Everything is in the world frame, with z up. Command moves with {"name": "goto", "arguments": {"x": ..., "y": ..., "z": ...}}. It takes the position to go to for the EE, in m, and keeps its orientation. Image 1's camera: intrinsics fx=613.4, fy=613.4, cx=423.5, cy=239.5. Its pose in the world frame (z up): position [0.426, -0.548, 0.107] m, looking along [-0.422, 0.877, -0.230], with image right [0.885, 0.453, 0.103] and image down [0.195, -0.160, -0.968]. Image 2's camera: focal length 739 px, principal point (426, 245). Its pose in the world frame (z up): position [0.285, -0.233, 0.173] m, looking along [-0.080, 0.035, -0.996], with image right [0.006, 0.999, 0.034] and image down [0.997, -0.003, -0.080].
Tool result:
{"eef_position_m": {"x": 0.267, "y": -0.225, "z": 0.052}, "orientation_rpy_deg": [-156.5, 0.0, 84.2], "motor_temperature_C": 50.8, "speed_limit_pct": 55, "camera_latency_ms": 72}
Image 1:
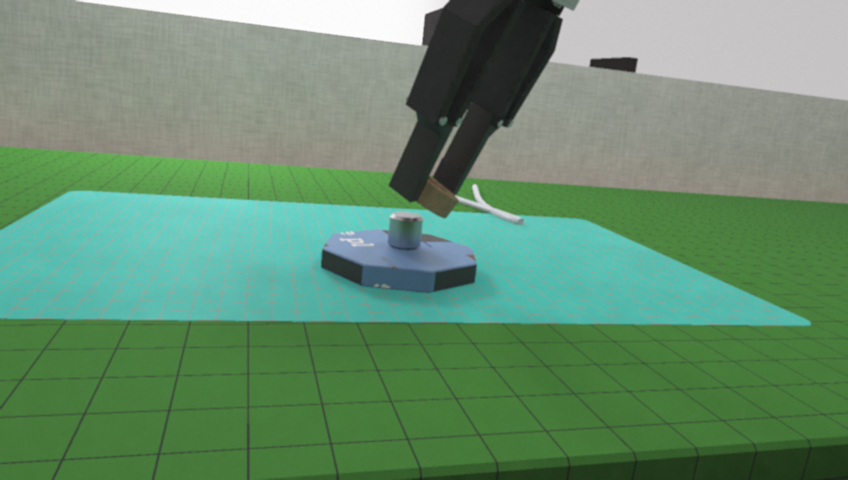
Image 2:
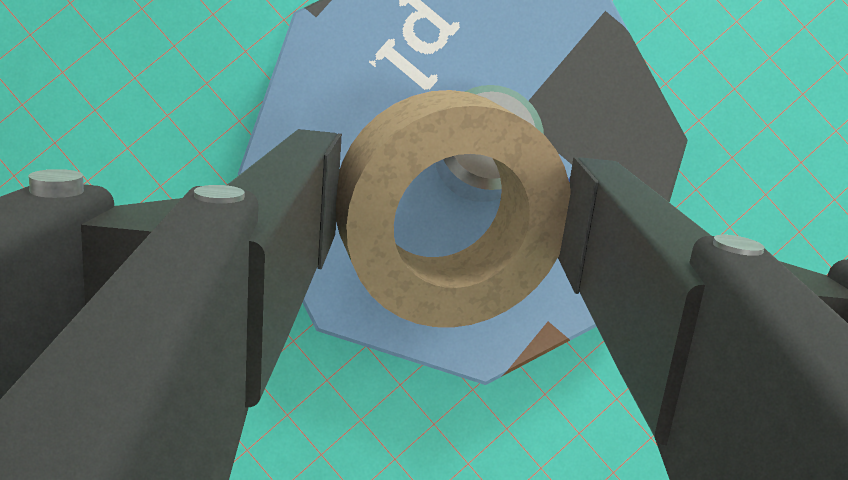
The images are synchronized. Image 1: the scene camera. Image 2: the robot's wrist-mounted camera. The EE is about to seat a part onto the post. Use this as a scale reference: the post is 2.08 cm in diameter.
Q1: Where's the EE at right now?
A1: {"x": 0.267, "y": -0.225, "z": 0.052}
